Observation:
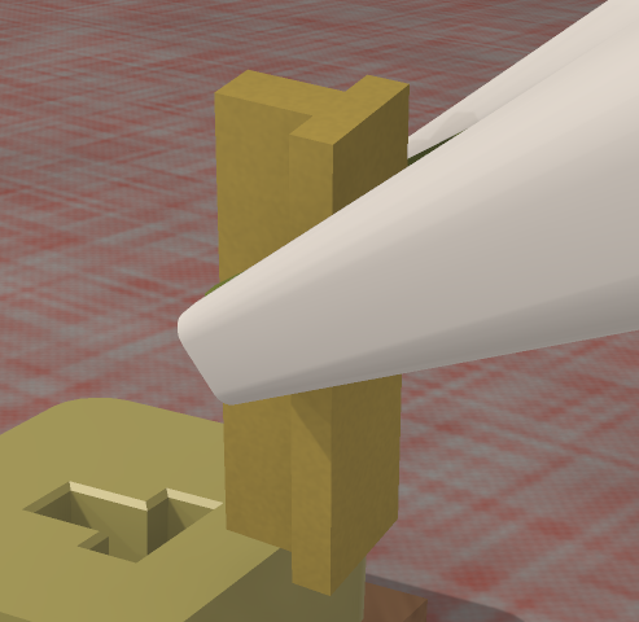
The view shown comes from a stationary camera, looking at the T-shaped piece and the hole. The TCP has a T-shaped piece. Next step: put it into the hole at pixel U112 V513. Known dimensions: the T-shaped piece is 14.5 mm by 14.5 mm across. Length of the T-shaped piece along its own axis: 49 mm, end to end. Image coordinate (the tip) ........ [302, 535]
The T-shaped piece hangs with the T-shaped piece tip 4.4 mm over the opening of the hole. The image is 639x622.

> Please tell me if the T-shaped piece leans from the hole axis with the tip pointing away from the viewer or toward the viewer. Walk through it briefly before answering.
If it were straight, the T-shaped piece would be seen about 65° from end-on
It's seen about 53° from end-on
Its rear end leans 65 - 53 = 12° toward the viewer, so its tip points away from the viewer
Final answer: away
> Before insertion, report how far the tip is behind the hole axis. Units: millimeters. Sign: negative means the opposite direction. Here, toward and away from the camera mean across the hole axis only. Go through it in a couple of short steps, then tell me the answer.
Tip at [302, 535], hole at [112, 513]
Gap along the axis ≈ 4.4 mm
Pushed straight in, it lands at [300, 573]
Its miss has a component of 58.1 px toward the viewer
Scale that way ≈ 4.12 px/mm
Offset = 58.1 / 4.12 = 14.1 mm
Final answer: -14.1
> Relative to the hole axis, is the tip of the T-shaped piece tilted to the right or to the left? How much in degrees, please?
right, 2°
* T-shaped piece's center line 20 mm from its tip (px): [301, 369]
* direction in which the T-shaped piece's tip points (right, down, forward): [0.01, 0.86, 0.51]
